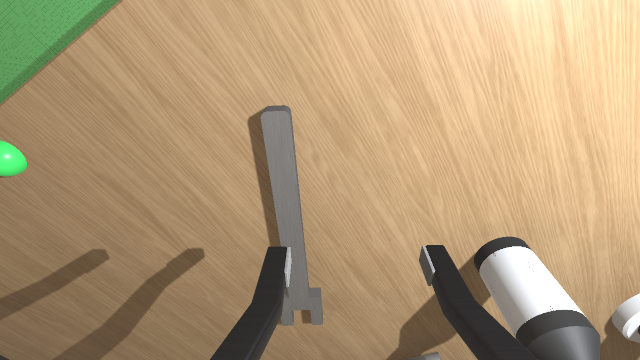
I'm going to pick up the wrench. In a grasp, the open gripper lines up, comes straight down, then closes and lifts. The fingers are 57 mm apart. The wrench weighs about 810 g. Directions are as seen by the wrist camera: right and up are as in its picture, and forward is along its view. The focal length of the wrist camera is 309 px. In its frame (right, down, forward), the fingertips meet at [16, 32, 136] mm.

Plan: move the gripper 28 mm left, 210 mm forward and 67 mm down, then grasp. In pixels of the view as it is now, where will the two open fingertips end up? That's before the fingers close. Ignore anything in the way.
[283, 268] and [334, 268]

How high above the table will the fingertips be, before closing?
8 mm

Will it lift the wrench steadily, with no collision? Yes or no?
No

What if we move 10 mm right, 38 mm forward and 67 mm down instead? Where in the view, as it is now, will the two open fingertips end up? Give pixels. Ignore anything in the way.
[314, 356] and [415, 355]

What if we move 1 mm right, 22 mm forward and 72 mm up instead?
[296, 102] and [407, 101]
